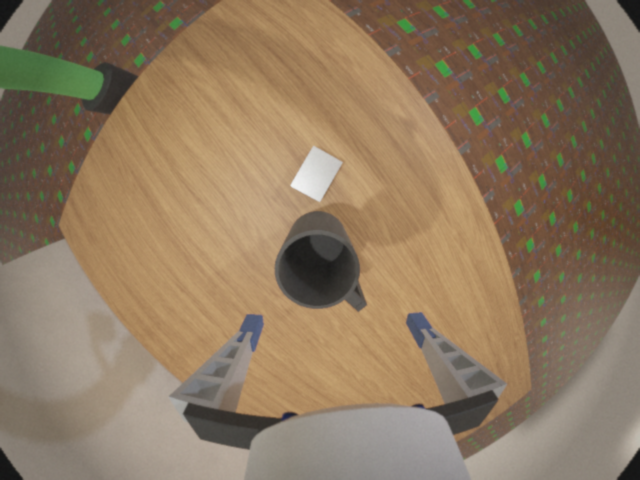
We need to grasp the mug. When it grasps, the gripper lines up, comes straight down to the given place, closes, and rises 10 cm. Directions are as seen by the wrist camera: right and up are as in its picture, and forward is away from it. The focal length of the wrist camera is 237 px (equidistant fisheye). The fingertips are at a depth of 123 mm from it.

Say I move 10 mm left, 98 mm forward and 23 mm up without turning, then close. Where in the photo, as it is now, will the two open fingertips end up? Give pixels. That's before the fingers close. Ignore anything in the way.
[276, 262] and [360, 262]

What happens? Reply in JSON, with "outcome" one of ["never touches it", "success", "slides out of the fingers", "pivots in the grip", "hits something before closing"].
{"outcome": "success"}

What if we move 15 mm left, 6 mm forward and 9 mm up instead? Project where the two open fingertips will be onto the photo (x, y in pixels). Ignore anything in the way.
[240, 300] and [379, 302]

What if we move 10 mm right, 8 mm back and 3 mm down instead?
[279, 331] and [427, 326]

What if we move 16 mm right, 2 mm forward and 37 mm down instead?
[294, 376] and [422, 368]

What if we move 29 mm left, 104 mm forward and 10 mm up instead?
[258, 274] and [340, 275]

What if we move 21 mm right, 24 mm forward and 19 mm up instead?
[304, 280] and [424, 278]

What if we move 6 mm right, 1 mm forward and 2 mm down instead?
[274, 323] and [414, 320]

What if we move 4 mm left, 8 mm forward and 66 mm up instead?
[259, 200] and [397, 202]

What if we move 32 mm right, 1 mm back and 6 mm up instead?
[321, 312] and [455, 304]
